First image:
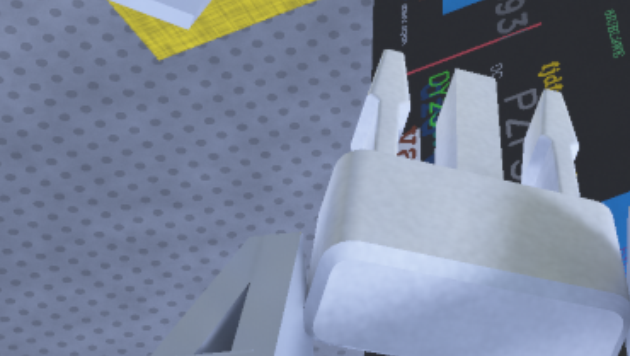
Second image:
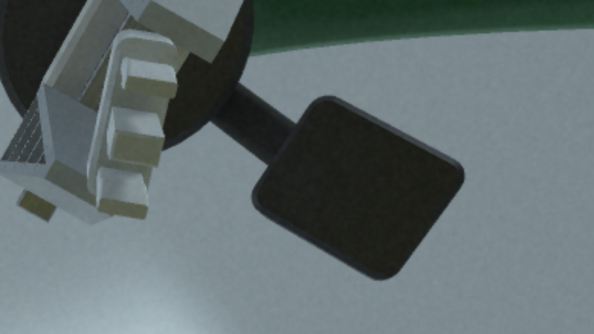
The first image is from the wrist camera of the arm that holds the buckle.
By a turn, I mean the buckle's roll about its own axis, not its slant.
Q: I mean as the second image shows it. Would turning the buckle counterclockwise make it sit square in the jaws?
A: No
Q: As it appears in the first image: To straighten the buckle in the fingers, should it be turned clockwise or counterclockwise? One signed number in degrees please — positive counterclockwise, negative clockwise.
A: 19
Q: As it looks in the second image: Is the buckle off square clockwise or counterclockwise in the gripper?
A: Counterclockwise
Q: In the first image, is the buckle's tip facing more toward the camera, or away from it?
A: Away
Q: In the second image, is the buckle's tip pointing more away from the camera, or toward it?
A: Toward
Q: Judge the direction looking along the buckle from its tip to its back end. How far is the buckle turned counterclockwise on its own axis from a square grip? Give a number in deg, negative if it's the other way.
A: 19
